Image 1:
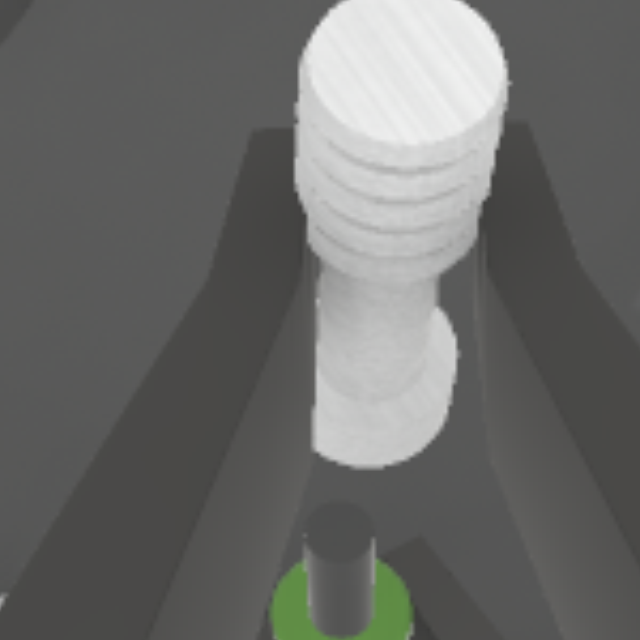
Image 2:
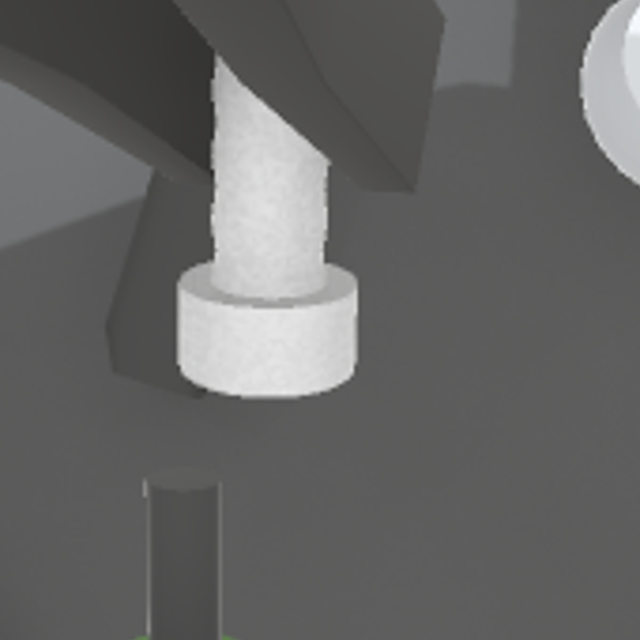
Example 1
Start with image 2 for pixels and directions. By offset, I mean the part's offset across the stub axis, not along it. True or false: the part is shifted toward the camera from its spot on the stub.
False
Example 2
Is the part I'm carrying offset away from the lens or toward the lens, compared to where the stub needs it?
It's offset away from the lens.
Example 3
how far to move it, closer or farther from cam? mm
closer, 8.0 mm
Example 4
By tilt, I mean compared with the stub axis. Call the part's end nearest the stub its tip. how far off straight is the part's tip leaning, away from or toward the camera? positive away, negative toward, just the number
+6°
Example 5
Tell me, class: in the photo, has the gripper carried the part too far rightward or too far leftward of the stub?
It has carried it too far rightward.
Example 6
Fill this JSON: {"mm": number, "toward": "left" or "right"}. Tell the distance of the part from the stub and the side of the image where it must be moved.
{"mm": 7.2, "toward": "left"}
